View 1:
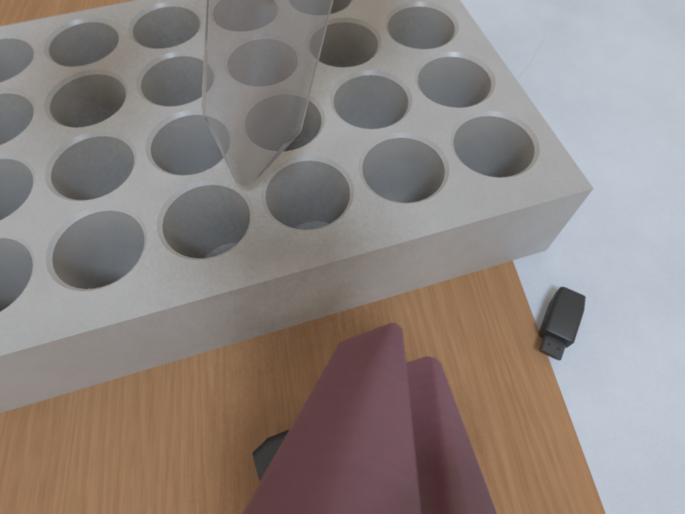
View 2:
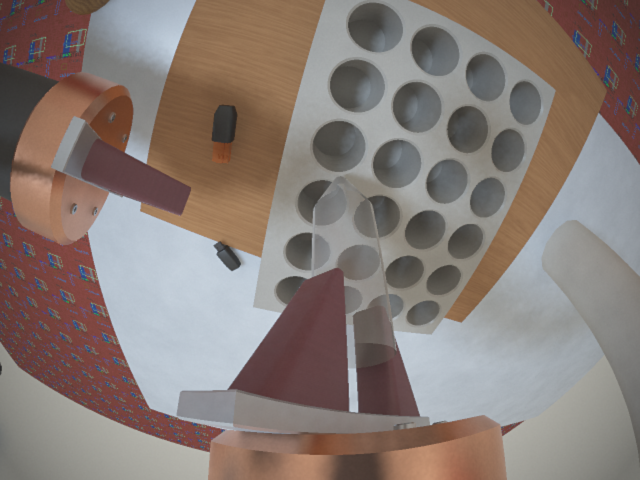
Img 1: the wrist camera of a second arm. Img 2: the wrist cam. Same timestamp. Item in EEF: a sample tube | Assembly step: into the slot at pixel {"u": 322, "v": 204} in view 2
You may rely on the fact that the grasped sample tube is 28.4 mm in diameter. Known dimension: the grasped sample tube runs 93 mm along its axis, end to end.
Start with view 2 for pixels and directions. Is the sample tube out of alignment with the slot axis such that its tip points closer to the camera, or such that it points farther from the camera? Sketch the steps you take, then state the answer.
If it were straight, the sample tube would be seen about 19° from end-on
It's seen about 37° from end-on
Its tail end leans 37 - 19 = 18° farther from the camera, so its tip points closer to the camera
Answer: closer
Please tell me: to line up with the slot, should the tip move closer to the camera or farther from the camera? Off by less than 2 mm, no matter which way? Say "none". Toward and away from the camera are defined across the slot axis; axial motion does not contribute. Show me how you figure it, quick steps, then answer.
View 2: tip at (340, 181), slot at (322, 204)
View 1: tip at (244, 177), slot at (307, 191)
Let g be the gap along the axis, d the offset away from view 2's camera, and s the offset to the right in view 2
s ≈ 11.9 mm
In view 2 it looks -11.7 mm out along the axis: 0.39 g + 0.92 d - 0.09 s = -11.7
In view 1 it looks 6.7 mm out along the axis: 0.6 g + 0.44 d + 0.67 s = 6.7
Solving: g = 9.2 mm, d = -15.5 mm
Answer: farther
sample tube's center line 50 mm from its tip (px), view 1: (265, 29)
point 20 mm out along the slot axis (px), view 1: (302, 152)
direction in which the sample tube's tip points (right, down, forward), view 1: [-0.26, 0.59, 0.76]
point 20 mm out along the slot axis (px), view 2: (323, 219)
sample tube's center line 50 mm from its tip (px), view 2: (346, 255)
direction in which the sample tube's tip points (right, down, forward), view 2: [0.00, -0.75, 0.66]
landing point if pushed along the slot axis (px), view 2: (338, 176)
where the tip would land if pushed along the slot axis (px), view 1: (250, 195)
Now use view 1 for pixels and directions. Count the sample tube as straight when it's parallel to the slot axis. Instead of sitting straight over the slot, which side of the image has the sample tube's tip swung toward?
Left
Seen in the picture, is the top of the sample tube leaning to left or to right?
right
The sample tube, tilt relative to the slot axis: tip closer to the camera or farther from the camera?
closer
